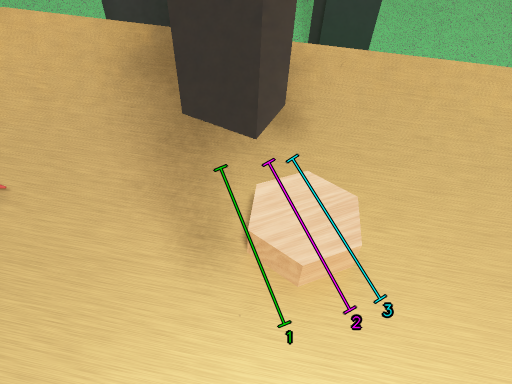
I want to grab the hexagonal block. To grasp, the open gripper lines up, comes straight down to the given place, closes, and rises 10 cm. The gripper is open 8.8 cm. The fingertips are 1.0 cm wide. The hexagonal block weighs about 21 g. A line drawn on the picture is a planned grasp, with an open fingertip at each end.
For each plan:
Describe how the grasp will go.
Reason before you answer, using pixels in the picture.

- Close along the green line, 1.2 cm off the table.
Open fingertips: (220, 168) and (284, 324)
Way in: clear.
The fingers overlap it by 0.5 cm from their tips.
They meet a corner or a slope.
That's too steep for friction to hold.
Answer: It slips out as the fingers close.
